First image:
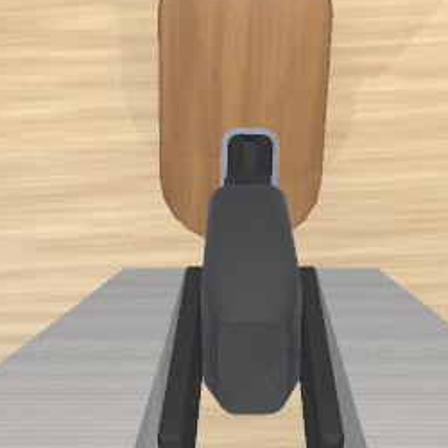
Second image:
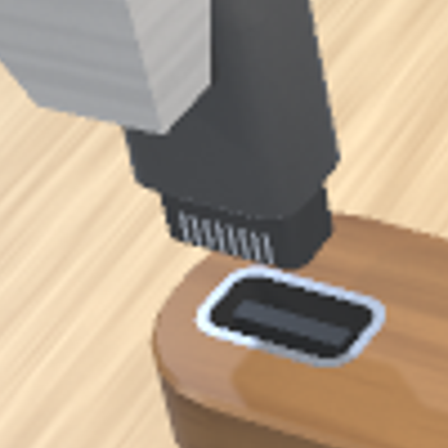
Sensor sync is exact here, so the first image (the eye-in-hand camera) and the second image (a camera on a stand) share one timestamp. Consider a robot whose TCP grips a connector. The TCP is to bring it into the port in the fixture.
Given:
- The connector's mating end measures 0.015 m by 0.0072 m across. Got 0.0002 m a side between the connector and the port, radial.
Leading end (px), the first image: (246, 215)
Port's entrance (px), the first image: (249, 176)
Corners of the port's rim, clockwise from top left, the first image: (227, 133), (273, 134), (270, 217), (226, 216)
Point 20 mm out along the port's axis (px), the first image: (248, 235)
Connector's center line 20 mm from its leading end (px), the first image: (249, 287)
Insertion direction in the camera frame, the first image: [0.00, -0.28, 0.96]
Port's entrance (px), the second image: (290, 316)
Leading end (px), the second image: (251, 232)
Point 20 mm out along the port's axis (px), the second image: (253, 145)
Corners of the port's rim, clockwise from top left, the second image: (244, 270), (382, 310), (338, 363), (199, 322)
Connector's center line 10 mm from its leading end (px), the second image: (232, 147)
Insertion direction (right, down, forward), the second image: [0.12, 0.86, 0.49]
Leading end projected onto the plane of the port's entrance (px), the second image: (267, 307)
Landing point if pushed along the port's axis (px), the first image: (247, 190)

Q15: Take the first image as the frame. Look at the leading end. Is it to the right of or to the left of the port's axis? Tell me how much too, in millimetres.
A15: 0 mm

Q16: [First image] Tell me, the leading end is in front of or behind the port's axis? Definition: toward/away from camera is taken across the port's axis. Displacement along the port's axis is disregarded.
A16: Behind

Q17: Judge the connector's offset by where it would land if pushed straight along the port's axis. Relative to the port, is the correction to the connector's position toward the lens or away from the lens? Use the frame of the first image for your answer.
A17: Toward the lens

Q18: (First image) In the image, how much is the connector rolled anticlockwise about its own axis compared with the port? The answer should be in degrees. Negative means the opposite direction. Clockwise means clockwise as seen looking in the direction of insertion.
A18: 2

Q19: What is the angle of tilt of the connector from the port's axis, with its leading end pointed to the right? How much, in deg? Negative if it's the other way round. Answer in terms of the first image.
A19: -1

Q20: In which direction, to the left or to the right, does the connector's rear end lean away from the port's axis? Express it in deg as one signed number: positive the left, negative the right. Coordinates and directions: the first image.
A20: -1

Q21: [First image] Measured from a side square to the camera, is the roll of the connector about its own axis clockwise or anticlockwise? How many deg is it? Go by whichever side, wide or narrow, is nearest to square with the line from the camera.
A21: 2 degrees clockwise
